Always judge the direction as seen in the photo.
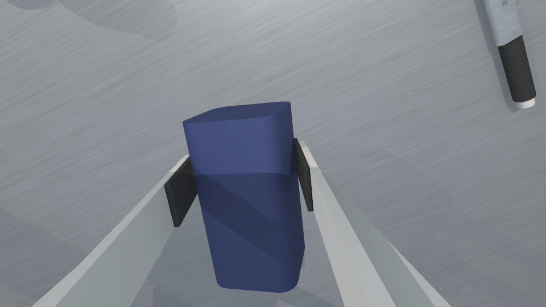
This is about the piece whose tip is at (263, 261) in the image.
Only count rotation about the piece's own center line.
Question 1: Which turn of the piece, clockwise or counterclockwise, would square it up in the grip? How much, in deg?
counterclockwise, 15 degrees

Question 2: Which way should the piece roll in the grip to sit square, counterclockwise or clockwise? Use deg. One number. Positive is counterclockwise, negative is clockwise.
15

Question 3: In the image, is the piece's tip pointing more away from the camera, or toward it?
away
